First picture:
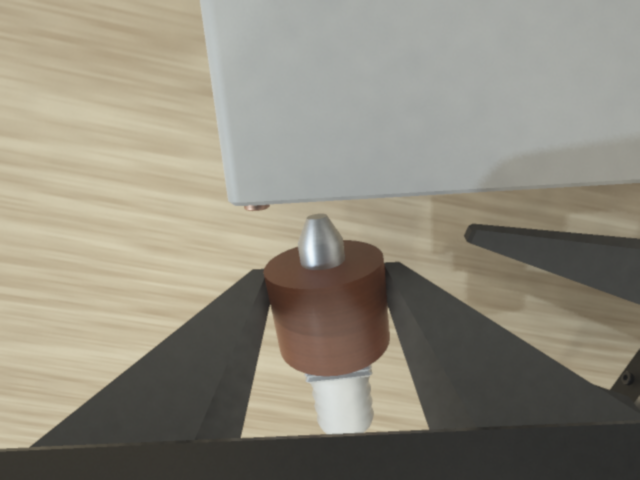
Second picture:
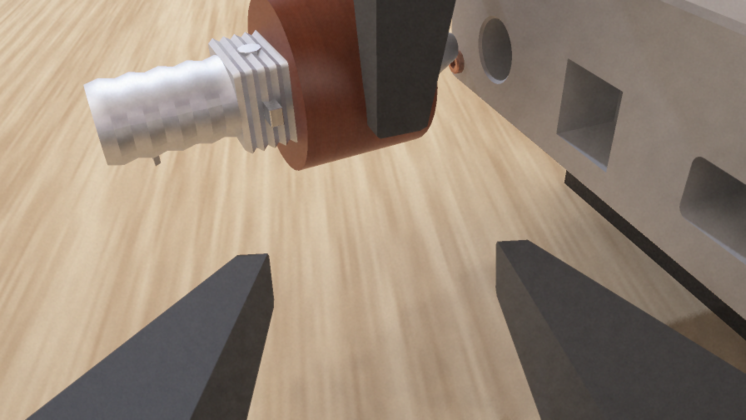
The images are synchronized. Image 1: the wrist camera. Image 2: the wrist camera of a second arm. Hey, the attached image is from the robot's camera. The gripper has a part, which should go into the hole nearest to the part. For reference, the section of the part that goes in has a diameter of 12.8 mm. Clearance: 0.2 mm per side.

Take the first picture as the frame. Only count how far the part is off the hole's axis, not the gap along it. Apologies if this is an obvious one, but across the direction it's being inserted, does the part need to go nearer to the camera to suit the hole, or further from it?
further
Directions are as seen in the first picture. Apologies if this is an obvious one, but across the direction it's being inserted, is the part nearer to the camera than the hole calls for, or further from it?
nearer
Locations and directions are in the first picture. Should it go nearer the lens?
No
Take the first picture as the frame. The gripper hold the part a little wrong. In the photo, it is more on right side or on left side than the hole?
Left side
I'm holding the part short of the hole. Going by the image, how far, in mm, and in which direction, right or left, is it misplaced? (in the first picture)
2.9 mm, left
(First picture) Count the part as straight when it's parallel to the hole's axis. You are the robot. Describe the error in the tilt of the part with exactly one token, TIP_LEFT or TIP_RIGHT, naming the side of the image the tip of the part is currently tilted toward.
TIP_LEFT
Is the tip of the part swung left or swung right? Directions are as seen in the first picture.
It's swung left.
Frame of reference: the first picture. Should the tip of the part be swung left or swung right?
It should be swung right.
